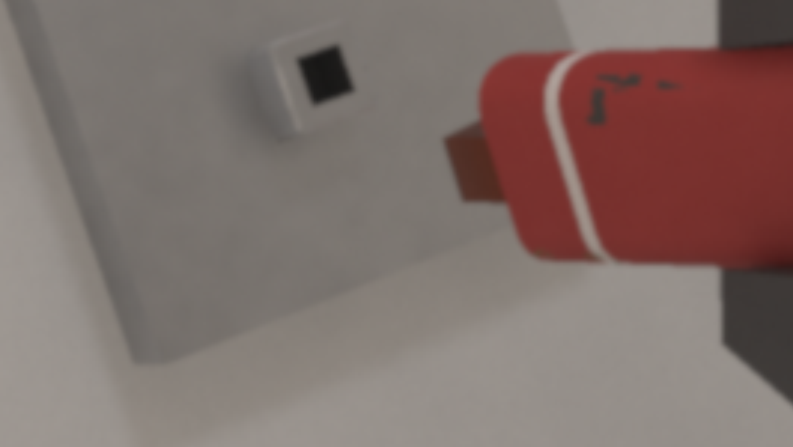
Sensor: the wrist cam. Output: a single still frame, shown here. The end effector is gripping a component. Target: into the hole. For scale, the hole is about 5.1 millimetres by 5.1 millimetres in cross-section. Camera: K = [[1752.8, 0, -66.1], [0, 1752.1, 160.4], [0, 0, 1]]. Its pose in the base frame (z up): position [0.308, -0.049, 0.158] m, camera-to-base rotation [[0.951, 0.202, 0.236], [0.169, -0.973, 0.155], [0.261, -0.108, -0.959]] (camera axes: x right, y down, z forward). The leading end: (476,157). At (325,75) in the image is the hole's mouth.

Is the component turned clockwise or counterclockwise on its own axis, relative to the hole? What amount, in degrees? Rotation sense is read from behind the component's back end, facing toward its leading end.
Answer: counterclockwise, 3°
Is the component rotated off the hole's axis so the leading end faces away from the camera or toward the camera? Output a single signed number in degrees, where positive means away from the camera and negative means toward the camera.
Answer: -6
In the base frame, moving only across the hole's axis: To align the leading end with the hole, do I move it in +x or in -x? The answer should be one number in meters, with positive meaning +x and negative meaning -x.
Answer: 0.0107
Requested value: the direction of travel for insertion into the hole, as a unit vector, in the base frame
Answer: [0.00, 0.00, -1.00]
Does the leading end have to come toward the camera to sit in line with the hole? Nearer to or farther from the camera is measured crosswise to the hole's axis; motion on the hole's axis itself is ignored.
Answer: no
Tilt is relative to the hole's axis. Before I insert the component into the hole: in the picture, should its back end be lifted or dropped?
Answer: Lifted
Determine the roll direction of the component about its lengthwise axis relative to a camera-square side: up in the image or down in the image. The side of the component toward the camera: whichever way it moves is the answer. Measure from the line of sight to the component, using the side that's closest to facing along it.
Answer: down
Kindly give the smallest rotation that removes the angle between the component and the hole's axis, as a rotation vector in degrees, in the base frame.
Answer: [-5, -9, 0]
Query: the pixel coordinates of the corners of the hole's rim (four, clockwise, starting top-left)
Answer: (295,58), (338,43), (356,91), (312,107)
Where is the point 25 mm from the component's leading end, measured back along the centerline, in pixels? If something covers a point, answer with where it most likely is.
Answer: (769,158)
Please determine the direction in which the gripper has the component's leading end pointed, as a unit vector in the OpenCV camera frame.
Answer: [-0.39, 0.00, 0.92]
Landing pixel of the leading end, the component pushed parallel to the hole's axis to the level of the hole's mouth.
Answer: (204,210)
